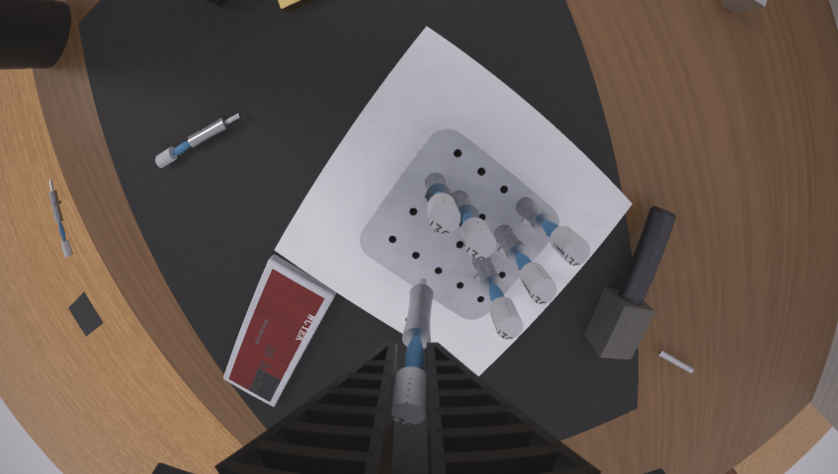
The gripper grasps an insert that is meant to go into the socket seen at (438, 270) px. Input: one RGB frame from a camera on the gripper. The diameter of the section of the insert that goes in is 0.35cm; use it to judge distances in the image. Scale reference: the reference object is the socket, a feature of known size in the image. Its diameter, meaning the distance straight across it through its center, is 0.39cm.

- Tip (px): [422, 281]
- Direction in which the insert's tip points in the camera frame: [0.07, -0.38, 0.92]
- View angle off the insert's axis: 29.8°
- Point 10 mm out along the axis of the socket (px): [439, 279]
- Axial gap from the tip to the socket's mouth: 24 mm
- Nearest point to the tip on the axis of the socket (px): [441, 292]
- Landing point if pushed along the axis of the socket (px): [422, 260]

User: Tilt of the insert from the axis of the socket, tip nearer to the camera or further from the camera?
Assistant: Nearer

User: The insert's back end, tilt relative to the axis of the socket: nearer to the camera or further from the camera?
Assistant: Further

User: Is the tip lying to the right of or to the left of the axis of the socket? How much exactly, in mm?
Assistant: Left, 8 mm

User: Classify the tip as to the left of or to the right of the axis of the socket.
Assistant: Left

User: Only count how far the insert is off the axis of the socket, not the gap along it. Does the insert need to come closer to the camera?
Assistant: No.

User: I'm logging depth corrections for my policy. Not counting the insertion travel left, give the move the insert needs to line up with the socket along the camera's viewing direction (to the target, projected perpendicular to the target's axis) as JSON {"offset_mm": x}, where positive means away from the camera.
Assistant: {"offset_mm": 6}
